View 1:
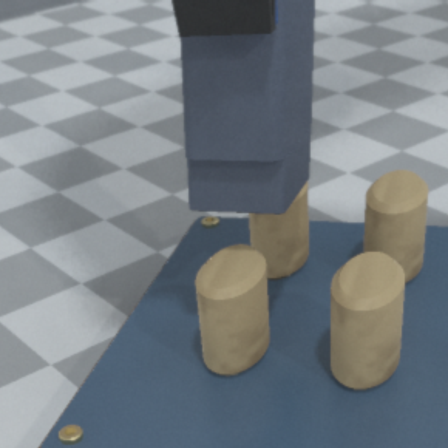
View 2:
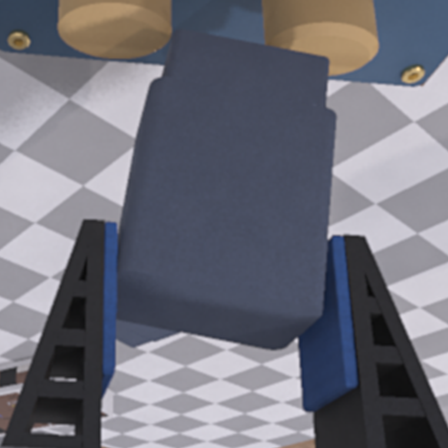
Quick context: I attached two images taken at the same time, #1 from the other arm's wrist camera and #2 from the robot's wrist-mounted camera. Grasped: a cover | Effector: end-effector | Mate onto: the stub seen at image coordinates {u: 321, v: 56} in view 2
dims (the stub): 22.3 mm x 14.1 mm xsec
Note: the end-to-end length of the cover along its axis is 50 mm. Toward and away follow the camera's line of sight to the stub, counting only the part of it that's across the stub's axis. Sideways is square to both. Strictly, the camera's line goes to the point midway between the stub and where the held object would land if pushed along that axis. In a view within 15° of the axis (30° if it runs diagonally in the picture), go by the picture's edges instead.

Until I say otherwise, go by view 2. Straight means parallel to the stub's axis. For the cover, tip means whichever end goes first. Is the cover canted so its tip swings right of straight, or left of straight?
Right

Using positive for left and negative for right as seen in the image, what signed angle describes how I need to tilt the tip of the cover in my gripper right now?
8°

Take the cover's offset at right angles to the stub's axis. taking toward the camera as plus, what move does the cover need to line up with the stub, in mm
-7.5 mm

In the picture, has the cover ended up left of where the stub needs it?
Yes

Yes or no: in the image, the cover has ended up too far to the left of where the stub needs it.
Yes

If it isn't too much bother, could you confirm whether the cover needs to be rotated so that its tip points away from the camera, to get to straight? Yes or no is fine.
No

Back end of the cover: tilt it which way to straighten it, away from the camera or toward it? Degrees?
Away from the camera, 4°
